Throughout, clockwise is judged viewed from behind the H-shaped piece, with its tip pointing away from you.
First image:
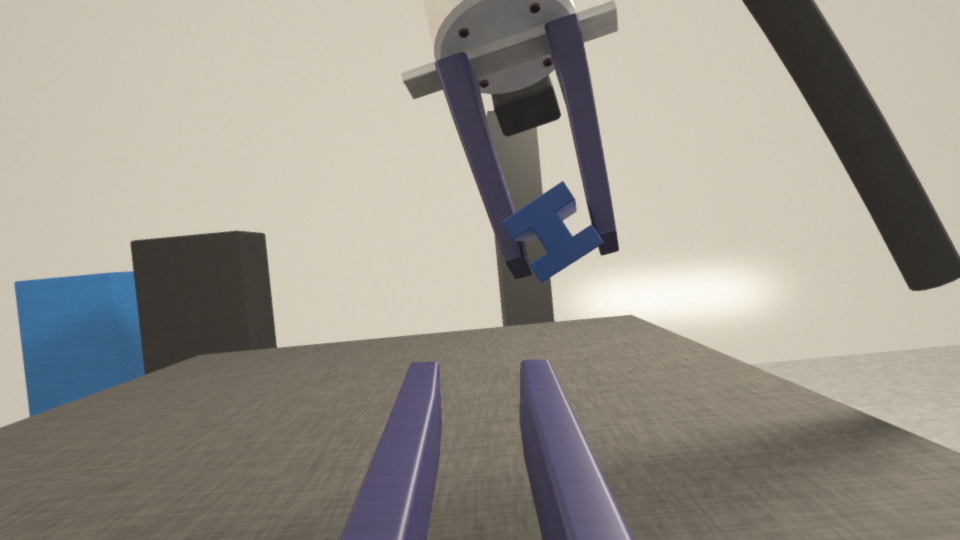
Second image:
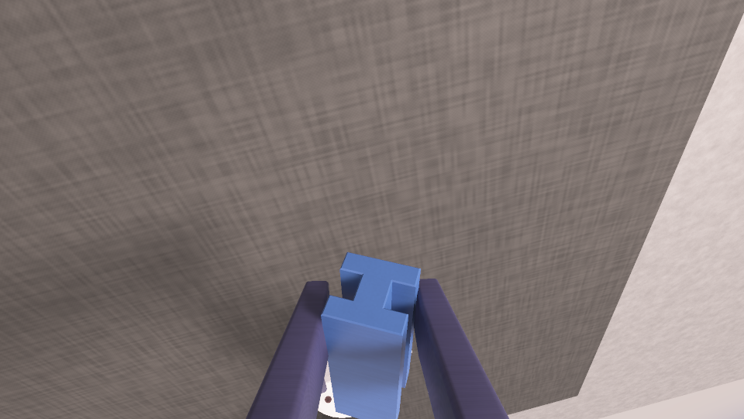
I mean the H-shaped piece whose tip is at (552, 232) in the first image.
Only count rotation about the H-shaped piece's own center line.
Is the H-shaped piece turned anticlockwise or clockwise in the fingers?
Clockwise
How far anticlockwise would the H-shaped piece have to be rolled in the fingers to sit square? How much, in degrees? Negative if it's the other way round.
17
